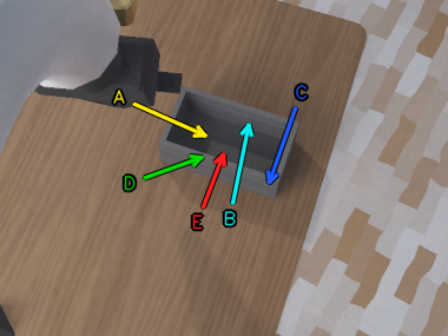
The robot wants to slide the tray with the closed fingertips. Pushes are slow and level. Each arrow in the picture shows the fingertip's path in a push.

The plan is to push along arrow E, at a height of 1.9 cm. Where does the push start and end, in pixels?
From (203, 207) to (223, 154)

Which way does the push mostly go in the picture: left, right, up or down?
up

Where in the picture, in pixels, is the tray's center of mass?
(228, 143)

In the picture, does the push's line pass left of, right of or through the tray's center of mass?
Through it

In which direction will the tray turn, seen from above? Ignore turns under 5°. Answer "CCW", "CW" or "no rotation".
no rotation
